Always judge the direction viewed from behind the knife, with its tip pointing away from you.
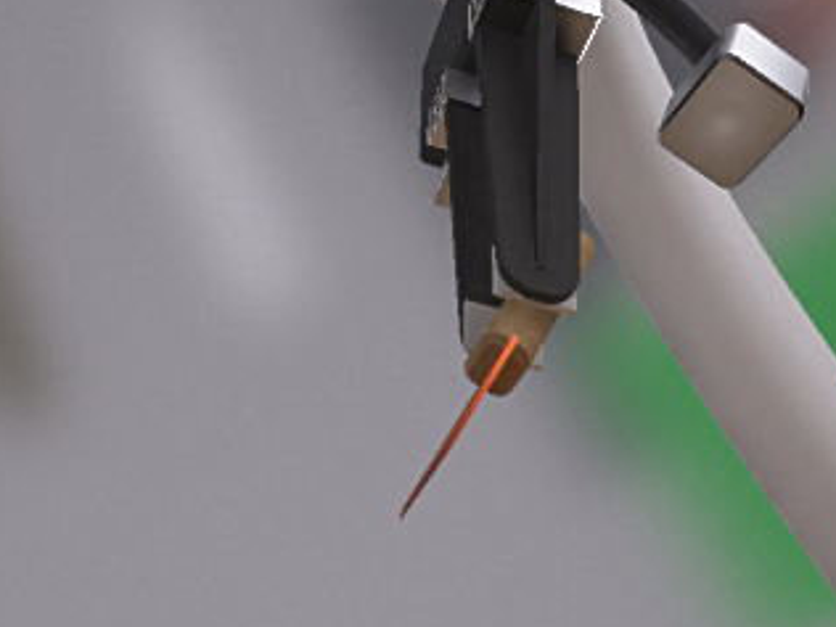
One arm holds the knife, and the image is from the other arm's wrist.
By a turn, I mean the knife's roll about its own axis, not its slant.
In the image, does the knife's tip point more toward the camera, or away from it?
toward
